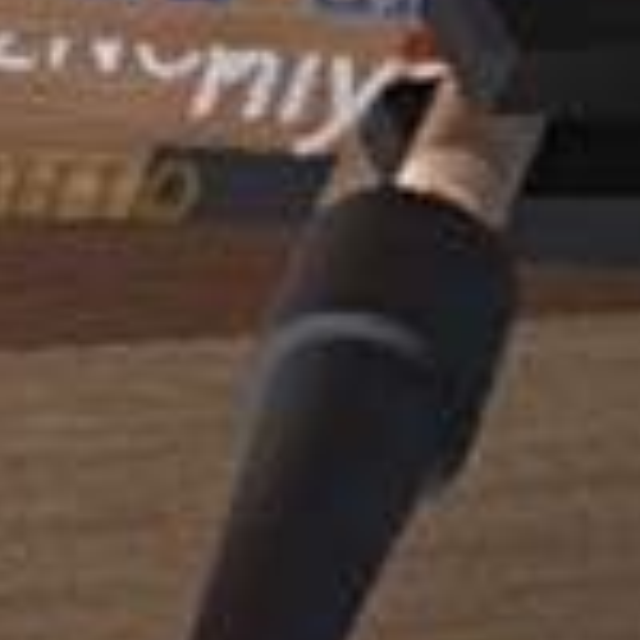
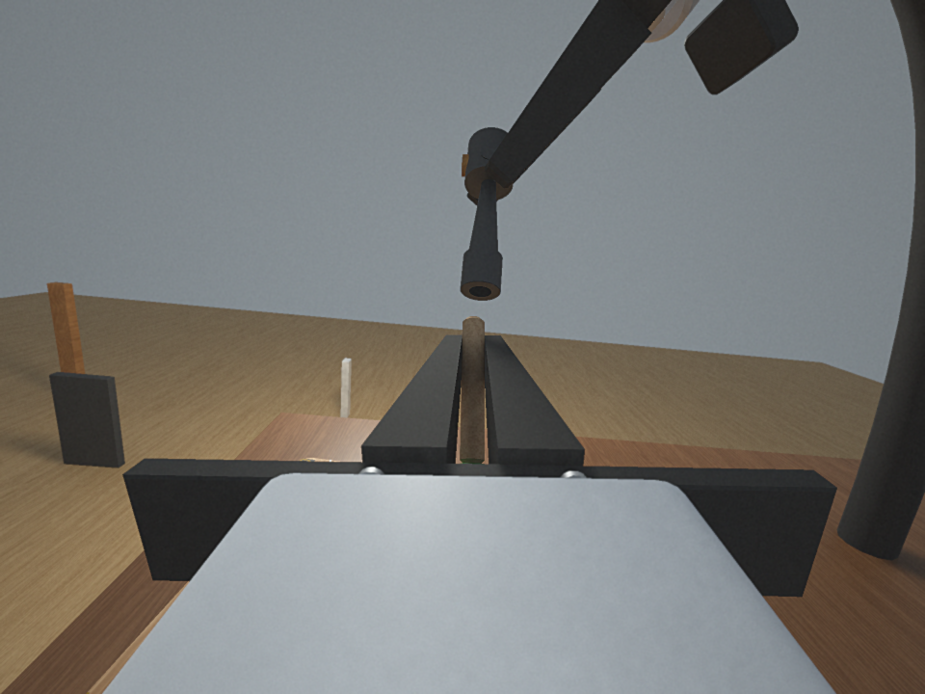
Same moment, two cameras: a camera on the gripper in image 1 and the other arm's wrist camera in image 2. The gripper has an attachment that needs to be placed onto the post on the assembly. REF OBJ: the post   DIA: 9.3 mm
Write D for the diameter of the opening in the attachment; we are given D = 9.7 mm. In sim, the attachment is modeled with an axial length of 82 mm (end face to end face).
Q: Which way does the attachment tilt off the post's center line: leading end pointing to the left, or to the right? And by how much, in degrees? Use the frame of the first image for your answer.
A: left, 2°
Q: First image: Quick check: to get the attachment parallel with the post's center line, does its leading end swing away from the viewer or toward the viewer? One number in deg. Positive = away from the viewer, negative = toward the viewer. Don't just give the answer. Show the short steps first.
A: If it were straight, the attachment would be seen about 40° from end-on
It's seen about 37° from end-on
Its rear end leans 40 - 37 = 3° toward the viewer, so its leading end points away from the viewer
Answer: -3
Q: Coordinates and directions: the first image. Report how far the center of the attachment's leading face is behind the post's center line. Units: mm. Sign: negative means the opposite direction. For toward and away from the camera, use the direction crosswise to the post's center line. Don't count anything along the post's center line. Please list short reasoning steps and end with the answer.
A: The first image: leading end at (407, 282), post at (446, 209)
The second image: leading end at (480, 291), post at (473, 318)
Let g be the gap along the axis, d the offset away from the first image's camera, and s the offset to the right in the first image
s ≈ -0.5 mm
In the first image it looks 6.2 mm out along the axis: 0.63 g + 0.78 d = 6.2
In the second image it looks 11.8 mm out along the axis: 0.9 g + 0.01 d + 0.44 s = 11.8
Solving: g = 13.4 mm, d = -2.9 mm
Answer: -2.9
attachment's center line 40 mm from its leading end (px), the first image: (274, 616)
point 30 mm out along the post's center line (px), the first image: (340, 445)
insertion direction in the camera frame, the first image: [0.34, -0.71, 0.62]
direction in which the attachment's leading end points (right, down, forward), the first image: [0.29, -0.68, 0.67]
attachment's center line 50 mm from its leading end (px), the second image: (487, 198)
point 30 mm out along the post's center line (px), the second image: (474, 258)
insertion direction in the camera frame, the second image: [-0.02, 0.93, -0.38]
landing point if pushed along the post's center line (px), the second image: (480, 319)
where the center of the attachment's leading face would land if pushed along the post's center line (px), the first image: (453, 181)
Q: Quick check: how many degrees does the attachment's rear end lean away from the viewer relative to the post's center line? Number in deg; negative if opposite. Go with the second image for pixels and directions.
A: -2
